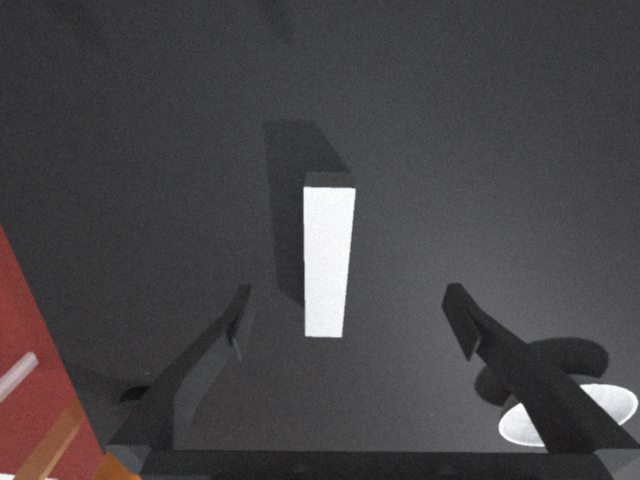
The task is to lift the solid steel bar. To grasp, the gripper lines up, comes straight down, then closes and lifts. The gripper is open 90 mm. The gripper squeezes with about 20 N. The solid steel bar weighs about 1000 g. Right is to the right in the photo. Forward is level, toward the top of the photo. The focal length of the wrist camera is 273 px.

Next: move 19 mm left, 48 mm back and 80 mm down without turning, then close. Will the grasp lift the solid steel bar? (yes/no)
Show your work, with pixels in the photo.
Open fingertips: (260, 270) and (370, 269)
Their height above the table: 12 mm
Way in: clear.
The fingers overlap it by 17 mm from their tips.
Width at the pads: 32 mm
Once gripped, the pads press on it head-on.
Weight: about 1000 g
Center of mass: (325, 263), 8 mm horizontally from the middle of where it's gripped
The pads can hold that.
Answer: yes

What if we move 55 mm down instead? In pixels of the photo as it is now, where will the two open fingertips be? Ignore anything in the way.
(273, 236) and (412, 234)

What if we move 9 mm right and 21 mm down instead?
(280, 269) and (446, 267)

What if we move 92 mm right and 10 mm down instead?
(438, 283) and (620, 282)
